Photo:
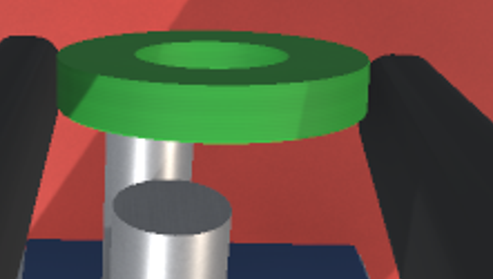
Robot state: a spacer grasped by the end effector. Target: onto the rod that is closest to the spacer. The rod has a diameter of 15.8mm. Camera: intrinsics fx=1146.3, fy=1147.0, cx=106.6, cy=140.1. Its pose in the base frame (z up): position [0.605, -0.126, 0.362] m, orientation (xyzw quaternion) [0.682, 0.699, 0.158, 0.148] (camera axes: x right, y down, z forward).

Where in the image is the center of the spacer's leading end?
[210, 105]
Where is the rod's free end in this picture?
[172, 206]
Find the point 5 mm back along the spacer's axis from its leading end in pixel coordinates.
[211, 66]
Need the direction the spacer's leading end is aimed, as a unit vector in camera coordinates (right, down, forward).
[0.00, 0.97, 0.25]
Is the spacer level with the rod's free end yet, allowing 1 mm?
No
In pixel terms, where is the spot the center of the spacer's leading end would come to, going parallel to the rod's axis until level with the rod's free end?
[202, 210]
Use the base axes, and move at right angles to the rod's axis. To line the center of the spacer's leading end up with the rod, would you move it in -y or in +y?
-y
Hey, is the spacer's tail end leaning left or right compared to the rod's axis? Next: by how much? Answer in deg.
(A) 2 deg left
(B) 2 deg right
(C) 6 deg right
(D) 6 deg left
A
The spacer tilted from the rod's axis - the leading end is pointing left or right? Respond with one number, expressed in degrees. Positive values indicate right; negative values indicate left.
2
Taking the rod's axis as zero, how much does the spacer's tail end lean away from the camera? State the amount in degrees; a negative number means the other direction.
10
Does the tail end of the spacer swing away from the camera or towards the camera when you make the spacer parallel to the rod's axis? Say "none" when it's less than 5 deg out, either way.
Towards
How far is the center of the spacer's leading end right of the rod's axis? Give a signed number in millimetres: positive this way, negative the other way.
4
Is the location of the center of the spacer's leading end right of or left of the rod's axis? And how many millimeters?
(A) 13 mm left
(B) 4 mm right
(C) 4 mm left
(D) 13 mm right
B
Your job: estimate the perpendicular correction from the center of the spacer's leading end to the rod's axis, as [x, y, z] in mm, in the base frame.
[0.0, -4.0, -1.0]
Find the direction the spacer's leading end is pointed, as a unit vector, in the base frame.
[0.98, 0.02, 0.18]
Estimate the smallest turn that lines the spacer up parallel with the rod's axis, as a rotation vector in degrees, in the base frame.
[0, 11, -1]
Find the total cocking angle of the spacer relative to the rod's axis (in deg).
11 deg
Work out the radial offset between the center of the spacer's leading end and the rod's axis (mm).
4 mm
